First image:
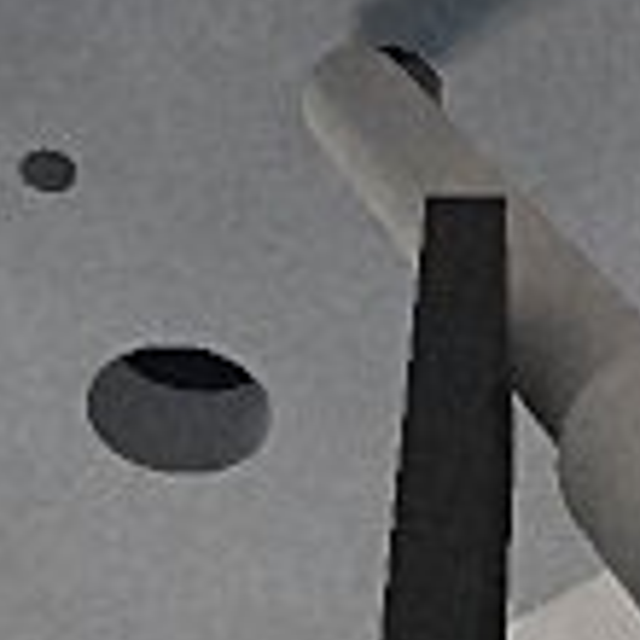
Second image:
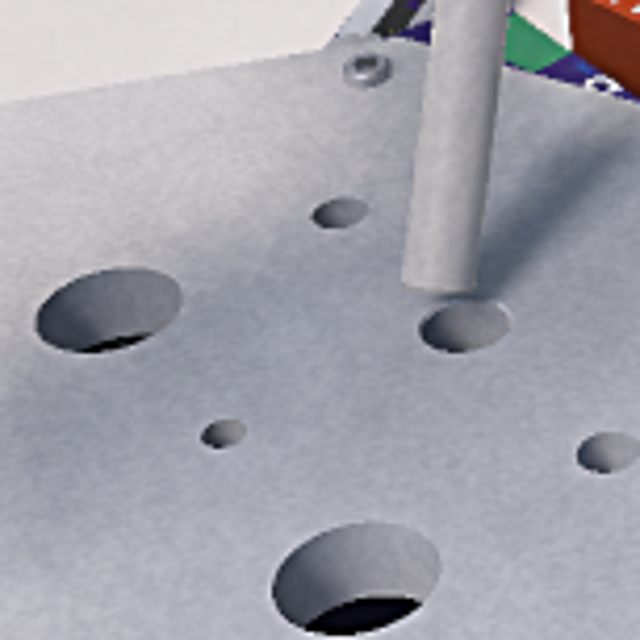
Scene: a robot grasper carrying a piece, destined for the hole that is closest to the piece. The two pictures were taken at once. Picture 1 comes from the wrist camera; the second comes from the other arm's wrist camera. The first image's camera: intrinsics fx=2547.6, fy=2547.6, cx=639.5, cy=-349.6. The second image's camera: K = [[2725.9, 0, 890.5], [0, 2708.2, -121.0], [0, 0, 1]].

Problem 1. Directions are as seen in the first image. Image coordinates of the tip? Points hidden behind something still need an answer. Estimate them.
(351, 94)

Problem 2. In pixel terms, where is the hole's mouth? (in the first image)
(383, 95)

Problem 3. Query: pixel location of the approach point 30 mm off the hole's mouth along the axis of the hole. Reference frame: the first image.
(330, 507)

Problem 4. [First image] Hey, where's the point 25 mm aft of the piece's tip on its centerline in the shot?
(463, 222)

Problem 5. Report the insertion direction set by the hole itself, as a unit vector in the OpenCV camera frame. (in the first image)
[0.00, -0.52, 0.86]

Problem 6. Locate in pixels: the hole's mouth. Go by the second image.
(465, 324)

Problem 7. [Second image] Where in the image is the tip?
(437, 291)

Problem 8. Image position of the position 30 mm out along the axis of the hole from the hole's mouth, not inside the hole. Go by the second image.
(422, 3)

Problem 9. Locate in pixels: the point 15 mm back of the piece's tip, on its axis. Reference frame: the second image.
(460, 107)

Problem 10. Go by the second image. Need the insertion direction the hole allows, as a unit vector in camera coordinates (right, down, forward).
[0.04, 0.89, 0.46]

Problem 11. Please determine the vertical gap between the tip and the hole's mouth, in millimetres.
2.4

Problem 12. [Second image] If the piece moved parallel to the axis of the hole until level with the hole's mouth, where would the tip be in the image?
(440, 315)

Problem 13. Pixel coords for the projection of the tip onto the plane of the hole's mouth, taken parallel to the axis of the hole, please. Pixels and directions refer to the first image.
(355, 67)

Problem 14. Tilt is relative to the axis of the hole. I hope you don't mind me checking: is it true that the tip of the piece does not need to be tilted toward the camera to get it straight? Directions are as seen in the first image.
No

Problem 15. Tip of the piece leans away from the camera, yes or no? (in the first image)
Yes

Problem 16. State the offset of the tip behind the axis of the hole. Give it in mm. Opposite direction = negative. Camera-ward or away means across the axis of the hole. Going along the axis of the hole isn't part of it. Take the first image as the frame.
-1.9

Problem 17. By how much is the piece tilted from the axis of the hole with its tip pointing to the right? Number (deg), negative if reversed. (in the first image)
-14.6

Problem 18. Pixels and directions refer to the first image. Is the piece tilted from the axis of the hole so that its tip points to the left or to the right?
left

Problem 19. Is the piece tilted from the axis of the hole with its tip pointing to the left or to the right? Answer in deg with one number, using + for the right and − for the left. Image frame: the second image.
-14.5

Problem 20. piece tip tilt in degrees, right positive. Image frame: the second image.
-14.5
